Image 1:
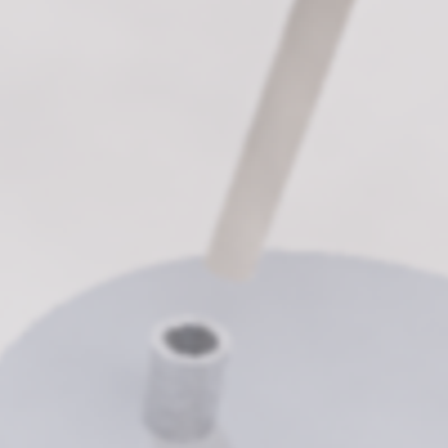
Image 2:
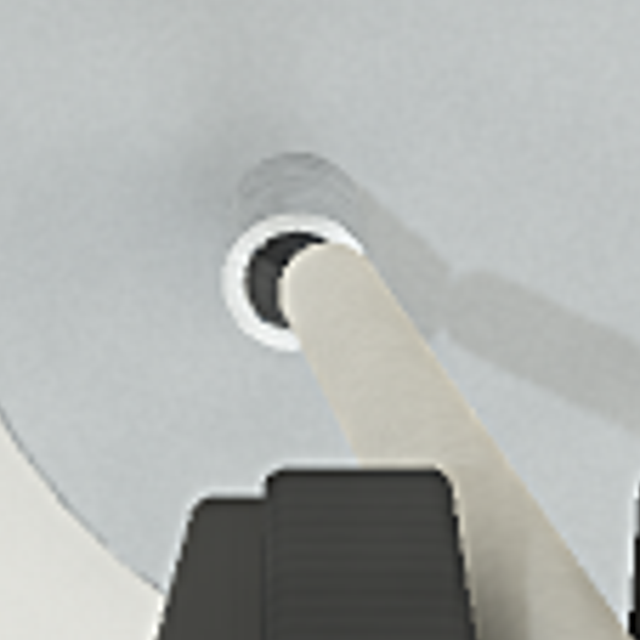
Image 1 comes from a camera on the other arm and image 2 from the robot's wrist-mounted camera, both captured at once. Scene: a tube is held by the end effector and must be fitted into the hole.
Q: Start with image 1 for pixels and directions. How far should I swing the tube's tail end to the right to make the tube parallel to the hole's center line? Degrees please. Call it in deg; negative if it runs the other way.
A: -9.3
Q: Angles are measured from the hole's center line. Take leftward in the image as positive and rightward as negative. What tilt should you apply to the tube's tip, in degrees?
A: -9.3°
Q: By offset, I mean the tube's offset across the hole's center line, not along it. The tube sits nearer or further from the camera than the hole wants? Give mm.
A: Further, 2.2 mm.
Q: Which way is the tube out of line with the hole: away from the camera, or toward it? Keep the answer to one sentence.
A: It is out of line away from the camera.
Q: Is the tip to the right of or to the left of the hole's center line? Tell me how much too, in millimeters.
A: 3.0 mm right
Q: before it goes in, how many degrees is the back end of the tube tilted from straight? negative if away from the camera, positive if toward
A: -4.4°
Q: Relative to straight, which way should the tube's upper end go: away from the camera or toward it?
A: Its upper end should go toward the camera.
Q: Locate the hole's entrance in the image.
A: (191, 339)
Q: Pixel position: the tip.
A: (228, 266)
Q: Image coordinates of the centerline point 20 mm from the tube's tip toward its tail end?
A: (284, 111)
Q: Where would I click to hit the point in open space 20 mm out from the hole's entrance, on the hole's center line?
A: (212, 196)
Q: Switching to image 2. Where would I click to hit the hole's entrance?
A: (296, 282)
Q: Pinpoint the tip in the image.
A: (328, 290)
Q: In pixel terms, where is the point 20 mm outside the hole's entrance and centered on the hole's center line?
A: (299, 405)
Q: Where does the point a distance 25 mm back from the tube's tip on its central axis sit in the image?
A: (395, 403)
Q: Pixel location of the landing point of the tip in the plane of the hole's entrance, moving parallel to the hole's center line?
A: (325, 236)
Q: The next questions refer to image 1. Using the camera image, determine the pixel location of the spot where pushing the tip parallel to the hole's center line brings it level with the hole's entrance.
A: (217, 332)
